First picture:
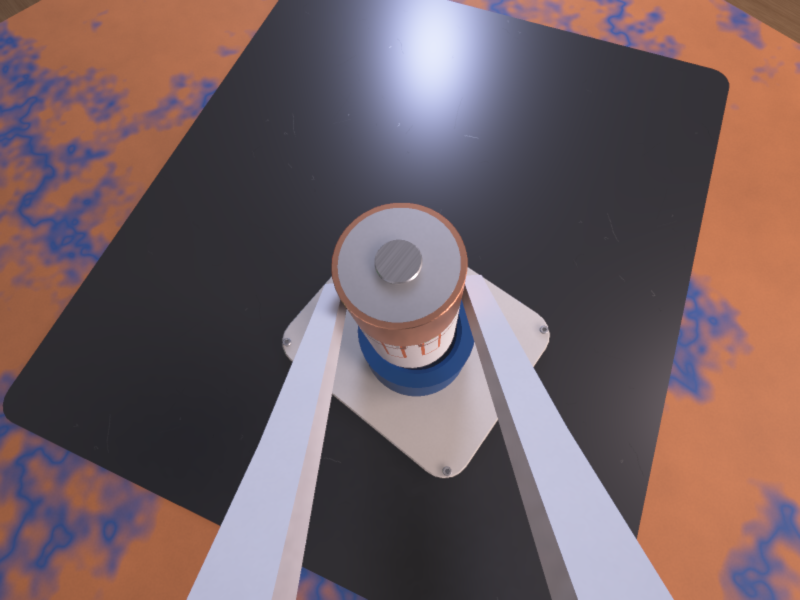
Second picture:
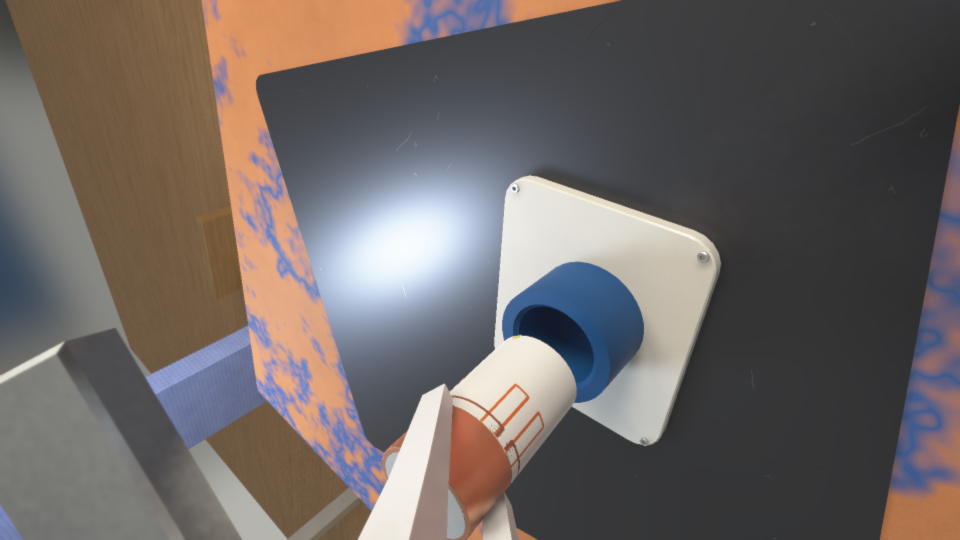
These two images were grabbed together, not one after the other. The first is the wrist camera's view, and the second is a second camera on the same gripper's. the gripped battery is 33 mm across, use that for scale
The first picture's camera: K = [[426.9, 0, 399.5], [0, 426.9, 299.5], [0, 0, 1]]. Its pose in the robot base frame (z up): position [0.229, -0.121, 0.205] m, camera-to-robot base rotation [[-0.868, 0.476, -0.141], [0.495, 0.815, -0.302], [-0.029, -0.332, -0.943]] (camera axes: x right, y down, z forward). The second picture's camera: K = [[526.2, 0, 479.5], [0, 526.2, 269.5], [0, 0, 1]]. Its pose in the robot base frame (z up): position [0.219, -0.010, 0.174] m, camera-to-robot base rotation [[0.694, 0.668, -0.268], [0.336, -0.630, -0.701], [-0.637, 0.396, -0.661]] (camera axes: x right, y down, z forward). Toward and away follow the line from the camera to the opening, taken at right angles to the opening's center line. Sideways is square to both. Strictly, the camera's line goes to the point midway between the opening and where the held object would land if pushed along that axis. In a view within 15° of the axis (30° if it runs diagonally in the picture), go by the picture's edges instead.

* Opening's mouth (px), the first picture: [416, 328]
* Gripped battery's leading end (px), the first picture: [410, 324]
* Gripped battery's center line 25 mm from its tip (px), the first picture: [407, 305]
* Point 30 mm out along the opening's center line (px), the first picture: [416, 305]
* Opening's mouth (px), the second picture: [552, 348]
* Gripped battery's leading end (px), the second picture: [536, 374]
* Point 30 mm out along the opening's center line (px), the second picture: [504, 391]
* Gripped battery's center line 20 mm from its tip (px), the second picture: [504, 408]
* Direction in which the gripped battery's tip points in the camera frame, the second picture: [0.59, -0.43, 0.68]
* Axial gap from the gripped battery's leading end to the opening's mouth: 16 mm
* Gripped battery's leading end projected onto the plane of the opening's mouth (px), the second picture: [559, 352]
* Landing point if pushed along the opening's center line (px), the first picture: [411, 334]
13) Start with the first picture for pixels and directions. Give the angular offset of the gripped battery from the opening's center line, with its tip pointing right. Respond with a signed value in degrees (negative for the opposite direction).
+2.5
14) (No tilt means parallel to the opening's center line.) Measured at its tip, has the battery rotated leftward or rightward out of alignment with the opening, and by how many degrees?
Rightward, 2.5°
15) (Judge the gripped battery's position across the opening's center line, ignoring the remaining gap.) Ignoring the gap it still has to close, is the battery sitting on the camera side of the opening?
Yes
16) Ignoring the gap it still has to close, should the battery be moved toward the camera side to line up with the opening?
No
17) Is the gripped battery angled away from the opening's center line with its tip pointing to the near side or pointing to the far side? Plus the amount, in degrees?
Far side, 2.2 degrees
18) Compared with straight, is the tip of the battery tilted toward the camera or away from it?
The tip is tilted 2.2° away from the camera.
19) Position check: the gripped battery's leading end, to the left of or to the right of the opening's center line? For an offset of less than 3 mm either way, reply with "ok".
ok
